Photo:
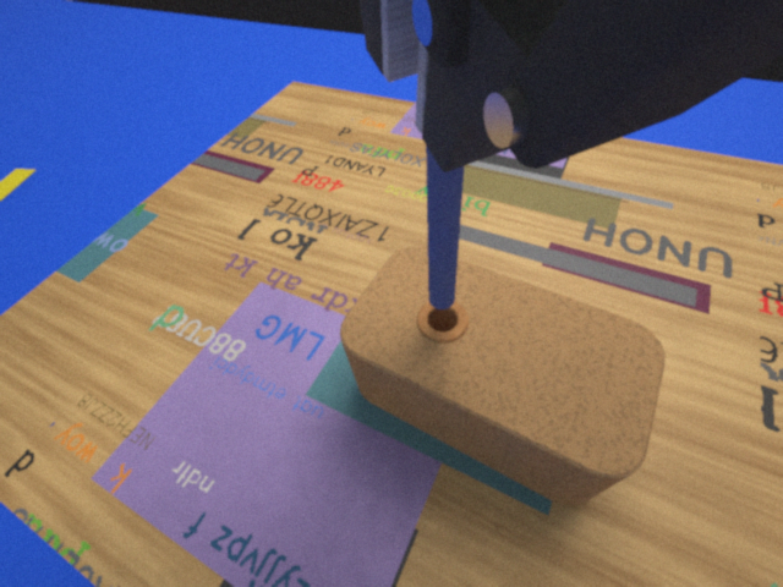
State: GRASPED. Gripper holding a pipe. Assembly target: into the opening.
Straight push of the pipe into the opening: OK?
Yes. It's lined up and straight, so slide it straight in.
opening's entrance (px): x=442, y=318
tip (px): x=441, y=298
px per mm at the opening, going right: 3.4
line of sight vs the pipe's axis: 36°
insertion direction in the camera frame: [0.09, 0.60, 0.80]
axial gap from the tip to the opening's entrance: 10.2 mm
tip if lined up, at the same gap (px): x=443, y=297
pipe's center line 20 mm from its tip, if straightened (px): x=442, y=248
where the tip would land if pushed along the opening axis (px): x=441, y=319
